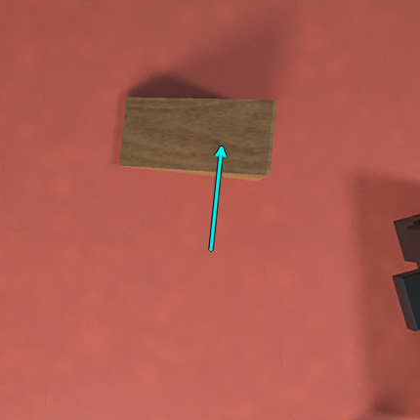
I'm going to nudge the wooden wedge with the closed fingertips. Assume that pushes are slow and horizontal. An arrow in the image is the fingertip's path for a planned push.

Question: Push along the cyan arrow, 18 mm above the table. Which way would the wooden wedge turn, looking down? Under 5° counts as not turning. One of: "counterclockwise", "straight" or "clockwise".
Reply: counterclockwise
